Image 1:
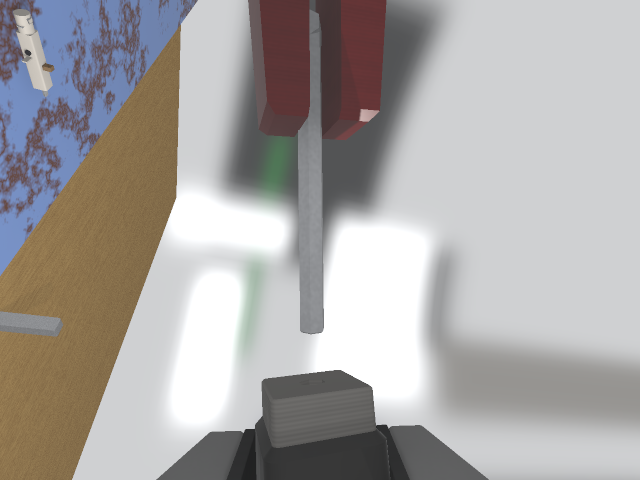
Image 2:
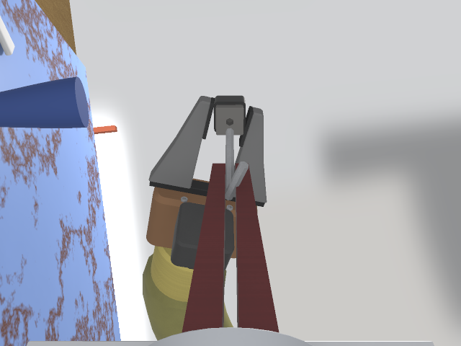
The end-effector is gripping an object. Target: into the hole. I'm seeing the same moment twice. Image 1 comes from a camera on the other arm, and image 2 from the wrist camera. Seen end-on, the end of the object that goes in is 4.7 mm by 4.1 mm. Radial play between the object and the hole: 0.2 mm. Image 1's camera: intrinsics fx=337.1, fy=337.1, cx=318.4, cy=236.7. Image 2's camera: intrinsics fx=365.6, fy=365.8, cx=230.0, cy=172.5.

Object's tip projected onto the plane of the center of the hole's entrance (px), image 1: (315,384)
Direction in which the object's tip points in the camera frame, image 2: [0.00, -0.64, 0.77]
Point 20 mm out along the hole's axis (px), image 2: (229,133)
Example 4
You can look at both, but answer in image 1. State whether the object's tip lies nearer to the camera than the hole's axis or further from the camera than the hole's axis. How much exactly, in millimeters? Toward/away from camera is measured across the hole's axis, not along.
Nearer, 2.3 mm
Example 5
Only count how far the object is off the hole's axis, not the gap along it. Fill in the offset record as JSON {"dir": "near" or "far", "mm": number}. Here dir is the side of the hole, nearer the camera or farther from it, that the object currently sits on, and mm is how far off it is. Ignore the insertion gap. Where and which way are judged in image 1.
{"dir": "near", "mm": 2.3}
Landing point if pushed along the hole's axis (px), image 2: (229,125)
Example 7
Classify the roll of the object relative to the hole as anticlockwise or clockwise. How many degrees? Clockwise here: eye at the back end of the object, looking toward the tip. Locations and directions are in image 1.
Clockwise, 21°
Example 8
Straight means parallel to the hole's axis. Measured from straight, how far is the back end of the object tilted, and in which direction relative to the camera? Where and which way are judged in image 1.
13°, toward the camera
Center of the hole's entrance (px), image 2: (229,121)
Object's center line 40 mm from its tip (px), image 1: (309,110)
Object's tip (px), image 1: (312,331)
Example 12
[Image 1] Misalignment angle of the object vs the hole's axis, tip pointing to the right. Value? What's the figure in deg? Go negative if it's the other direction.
-3
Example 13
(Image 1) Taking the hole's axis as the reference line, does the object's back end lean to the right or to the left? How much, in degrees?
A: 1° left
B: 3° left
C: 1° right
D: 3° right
D
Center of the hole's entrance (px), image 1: (312,382)
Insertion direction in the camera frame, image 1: [0.07, 0.98, -0.20]
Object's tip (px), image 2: (229,130)
